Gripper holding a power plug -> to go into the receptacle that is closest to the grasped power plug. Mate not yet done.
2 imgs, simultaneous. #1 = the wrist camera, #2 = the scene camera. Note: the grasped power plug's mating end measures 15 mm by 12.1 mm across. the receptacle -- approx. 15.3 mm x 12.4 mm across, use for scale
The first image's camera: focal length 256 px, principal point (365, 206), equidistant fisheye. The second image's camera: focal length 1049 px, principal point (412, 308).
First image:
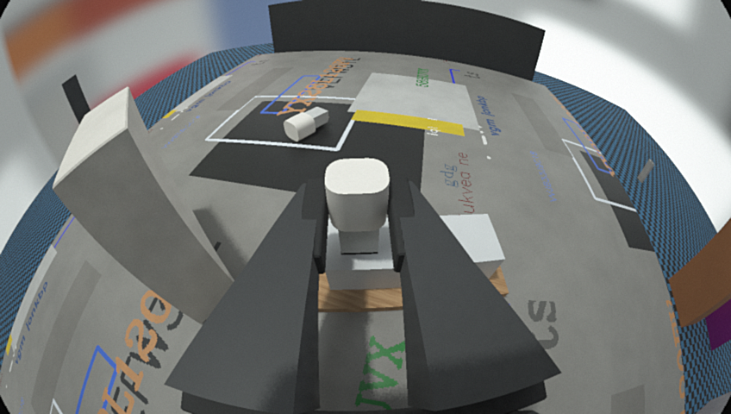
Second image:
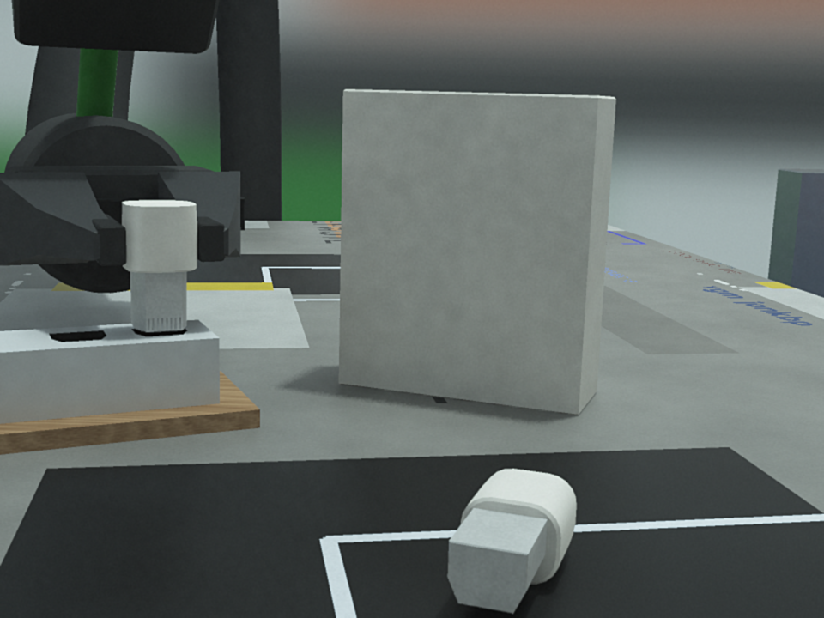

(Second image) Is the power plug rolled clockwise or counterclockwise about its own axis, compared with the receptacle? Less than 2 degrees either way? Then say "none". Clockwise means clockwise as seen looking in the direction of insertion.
none
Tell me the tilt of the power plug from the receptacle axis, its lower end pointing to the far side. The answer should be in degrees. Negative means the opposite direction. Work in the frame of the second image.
0
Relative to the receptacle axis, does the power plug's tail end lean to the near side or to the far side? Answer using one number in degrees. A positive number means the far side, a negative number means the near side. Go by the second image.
0
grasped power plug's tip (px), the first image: (359, 240)
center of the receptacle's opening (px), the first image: (359, 242)
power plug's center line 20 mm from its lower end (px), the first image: (358, 209)
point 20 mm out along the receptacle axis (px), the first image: (358, 211)
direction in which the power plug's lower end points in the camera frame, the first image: [0.00, 0.67, 0.74]
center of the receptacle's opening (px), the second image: (161, 331)
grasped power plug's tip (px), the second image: (160, 327)
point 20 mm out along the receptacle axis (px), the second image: (159, 264)
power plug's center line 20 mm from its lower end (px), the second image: (159, 260)
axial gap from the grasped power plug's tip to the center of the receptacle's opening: 1 mm
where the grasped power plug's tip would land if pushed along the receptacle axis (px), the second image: (160, 331)
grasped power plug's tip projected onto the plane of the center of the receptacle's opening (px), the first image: (359, 242)
